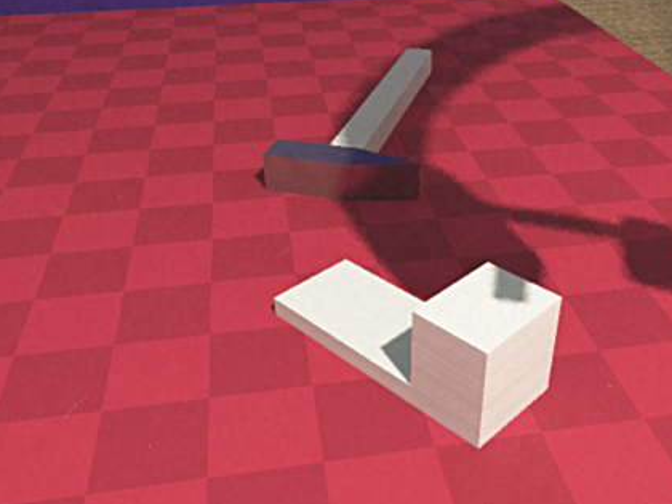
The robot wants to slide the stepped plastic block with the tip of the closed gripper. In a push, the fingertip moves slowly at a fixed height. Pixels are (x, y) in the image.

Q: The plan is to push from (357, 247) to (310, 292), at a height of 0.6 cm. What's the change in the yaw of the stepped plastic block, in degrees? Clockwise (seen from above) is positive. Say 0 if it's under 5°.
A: -18
